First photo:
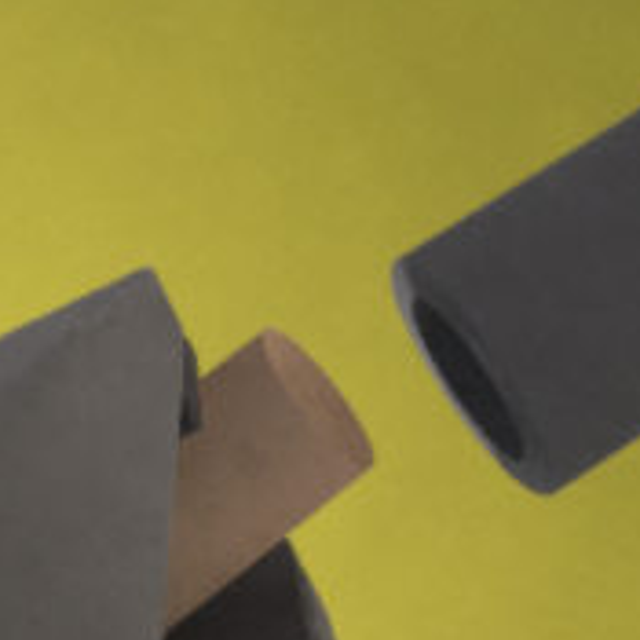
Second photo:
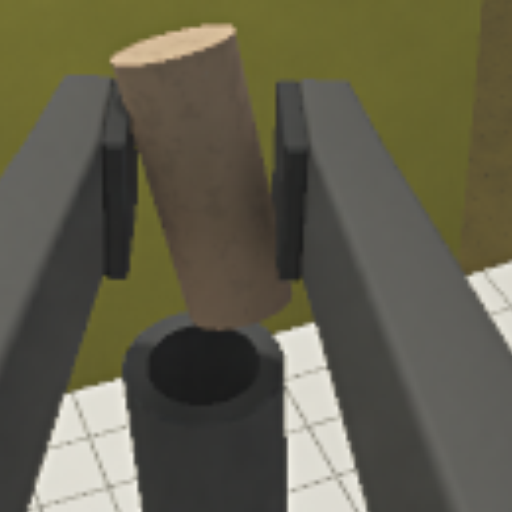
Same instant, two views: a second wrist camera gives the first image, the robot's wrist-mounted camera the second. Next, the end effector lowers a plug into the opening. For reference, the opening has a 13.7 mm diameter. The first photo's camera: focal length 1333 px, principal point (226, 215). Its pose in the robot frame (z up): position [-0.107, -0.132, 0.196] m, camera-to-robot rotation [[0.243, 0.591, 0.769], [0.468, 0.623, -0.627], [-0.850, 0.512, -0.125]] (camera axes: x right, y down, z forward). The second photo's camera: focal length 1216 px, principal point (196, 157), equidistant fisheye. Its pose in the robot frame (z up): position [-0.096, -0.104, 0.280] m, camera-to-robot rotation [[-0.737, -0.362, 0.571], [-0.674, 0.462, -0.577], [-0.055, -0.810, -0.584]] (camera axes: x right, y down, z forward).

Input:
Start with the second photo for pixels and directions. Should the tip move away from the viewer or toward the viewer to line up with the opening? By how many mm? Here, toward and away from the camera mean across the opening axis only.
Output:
0 mm
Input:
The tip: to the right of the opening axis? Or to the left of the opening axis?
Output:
Right
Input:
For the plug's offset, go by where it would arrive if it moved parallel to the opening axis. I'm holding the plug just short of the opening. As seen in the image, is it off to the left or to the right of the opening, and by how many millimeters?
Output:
To the right, 5 mm
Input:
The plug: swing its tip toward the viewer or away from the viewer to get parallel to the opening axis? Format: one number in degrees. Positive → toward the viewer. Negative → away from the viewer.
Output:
-19
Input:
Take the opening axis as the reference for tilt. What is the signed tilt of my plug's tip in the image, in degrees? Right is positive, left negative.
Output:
11°
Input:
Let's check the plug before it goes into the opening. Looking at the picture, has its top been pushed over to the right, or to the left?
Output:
Left
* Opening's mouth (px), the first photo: (465, 379)
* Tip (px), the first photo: (318, 396)
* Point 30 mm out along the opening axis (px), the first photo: (104, 609)
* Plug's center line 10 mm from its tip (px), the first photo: (211, 480)
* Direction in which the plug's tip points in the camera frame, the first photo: [0.75, -0.63, -0.21]
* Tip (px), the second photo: (241, 304)
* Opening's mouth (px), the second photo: (203, 363)
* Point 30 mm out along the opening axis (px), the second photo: (188, 161)
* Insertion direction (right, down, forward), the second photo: [0.05, 0.81, 0.58]
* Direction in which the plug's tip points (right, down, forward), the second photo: [0.25, 0.93, 0.29]
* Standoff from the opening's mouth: 10 mm
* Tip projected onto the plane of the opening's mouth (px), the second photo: (243, 364)
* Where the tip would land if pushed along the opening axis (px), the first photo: (435, 323)
